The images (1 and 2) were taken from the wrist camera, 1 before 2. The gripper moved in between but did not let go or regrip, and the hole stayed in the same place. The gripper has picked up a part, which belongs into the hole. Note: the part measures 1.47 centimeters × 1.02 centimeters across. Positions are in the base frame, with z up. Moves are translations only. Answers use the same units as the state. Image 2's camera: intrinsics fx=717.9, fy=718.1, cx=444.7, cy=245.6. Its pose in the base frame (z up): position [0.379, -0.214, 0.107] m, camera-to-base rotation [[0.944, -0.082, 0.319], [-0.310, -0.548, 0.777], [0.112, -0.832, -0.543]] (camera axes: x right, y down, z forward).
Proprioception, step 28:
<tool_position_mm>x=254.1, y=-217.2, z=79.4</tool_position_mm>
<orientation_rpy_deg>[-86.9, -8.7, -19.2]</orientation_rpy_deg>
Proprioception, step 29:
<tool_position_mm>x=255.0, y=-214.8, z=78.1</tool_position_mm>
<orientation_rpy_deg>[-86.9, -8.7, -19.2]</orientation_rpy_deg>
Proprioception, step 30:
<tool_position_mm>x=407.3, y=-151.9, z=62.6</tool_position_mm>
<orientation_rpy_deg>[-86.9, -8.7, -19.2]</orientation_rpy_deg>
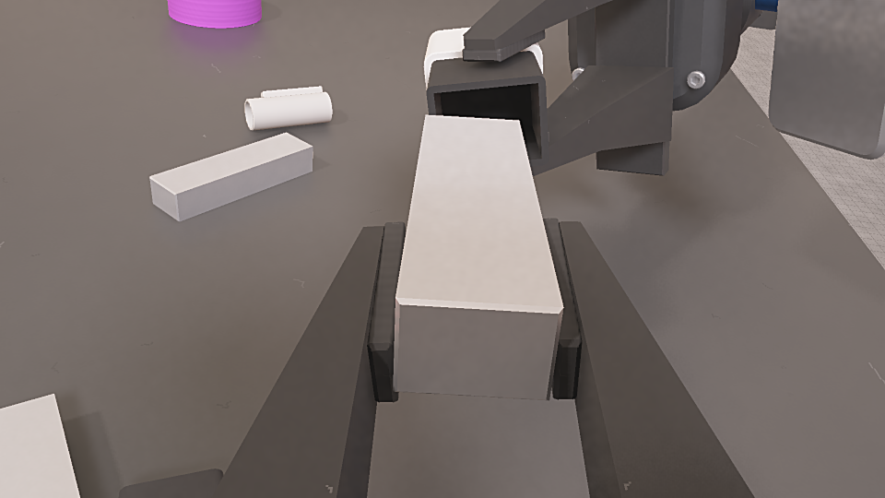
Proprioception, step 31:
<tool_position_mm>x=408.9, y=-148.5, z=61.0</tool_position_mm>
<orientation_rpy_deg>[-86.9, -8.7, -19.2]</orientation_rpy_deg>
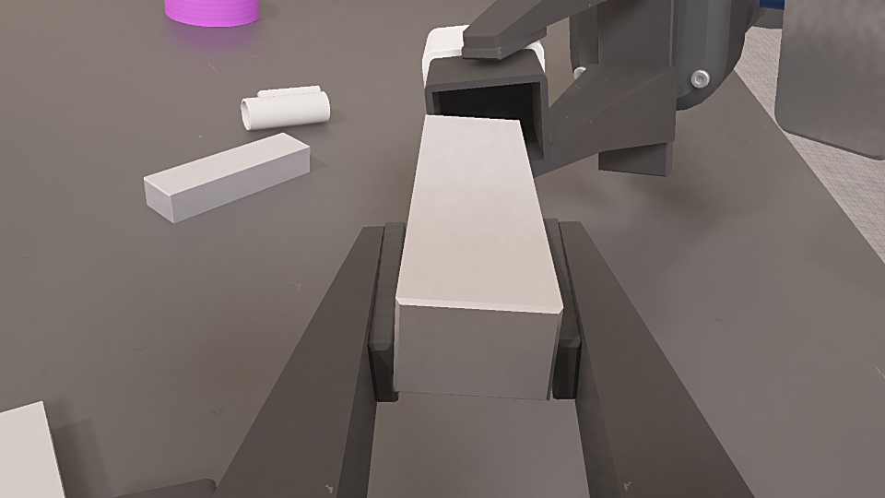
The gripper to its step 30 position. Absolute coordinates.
x=407.3, y=-151.9, z=62.6
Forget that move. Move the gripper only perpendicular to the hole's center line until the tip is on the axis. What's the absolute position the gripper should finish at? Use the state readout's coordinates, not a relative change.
x=412.1, y=-149.7, z=61.1
